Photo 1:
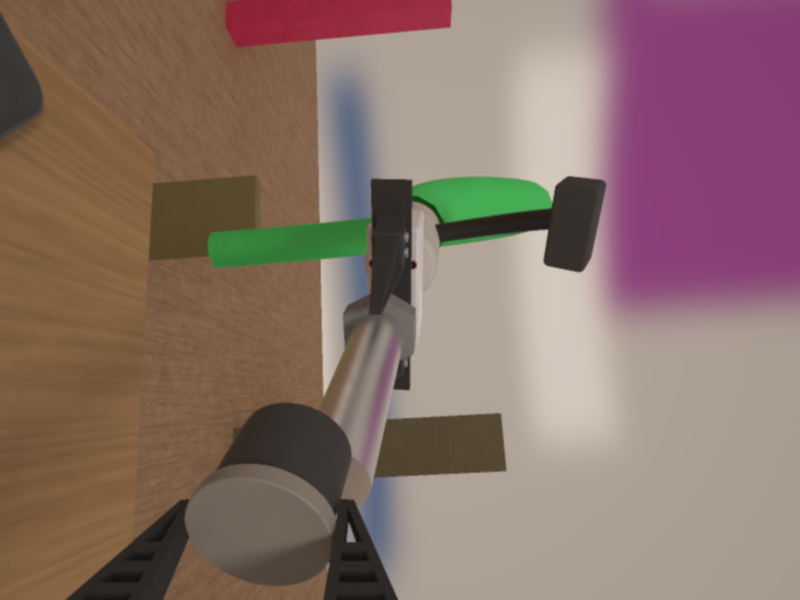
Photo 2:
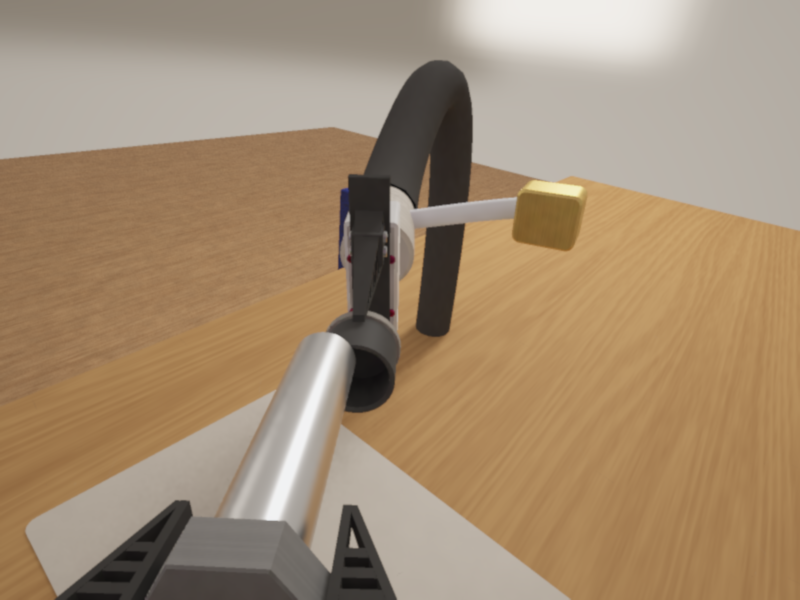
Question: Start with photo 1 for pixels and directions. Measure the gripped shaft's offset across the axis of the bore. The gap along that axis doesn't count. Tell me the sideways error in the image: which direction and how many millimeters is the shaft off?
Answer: Right, 12.8 mm
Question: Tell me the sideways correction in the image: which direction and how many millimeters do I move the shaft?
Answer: Left, 12.8 mm
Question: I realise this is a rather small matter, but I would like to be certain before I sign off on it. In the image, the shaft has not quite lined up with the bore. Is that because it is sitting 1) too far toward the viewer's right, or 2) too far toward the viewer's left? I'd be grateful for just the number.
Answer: 1
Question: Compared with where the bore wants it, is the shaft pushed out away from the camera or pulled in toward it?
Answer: Pushed out
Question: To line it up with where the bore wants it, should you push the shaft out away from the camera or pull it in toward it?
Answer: Pull in
